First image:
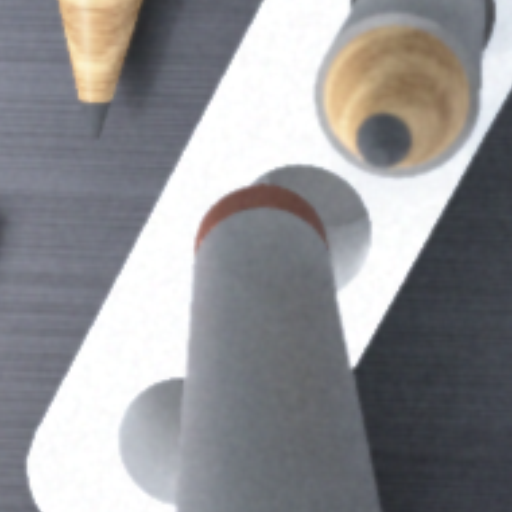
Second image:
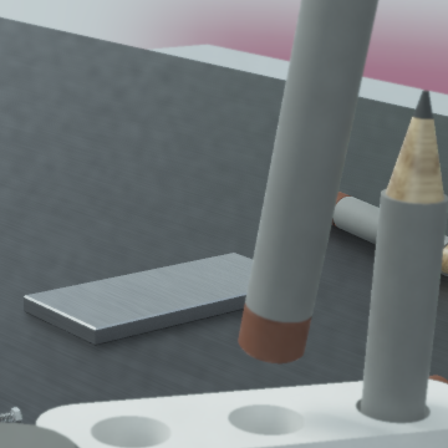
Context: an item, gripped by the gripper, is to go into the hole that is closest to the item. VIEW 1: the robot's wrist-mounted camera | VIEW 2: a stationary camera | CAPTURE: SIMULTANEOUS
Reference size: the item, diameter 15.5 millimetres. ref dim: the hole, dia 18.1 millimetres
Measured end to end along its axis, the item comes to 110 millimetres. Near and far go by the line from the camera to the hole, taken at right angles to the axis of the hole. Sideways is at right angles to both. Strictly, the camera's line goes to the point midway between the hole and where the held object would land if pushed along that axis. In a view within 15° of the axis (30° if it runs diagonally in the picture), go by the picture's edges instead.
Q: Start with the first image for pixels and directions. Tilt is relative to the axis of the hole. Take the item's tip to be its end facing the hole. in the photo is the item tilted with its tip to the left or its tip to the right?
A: left
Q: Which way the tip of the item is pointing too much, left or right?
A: It points too much to the left.
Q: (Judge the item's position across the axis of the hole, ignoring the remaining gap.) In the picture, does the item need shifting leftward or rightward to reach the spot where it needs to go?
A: It needs shifting rightward.
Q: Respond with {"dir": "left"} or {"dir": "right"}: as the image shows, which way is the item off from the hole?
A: {"dir": "left"}
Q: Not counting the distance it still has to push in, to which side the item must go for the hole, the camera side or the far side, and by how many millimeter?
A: To the far side, 1.6 mm.
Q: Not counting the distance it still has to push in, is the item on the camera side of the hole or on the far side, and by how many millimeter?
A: On the camera side, 1.6 mm.
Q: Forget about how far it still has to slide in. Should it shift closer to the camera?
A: No
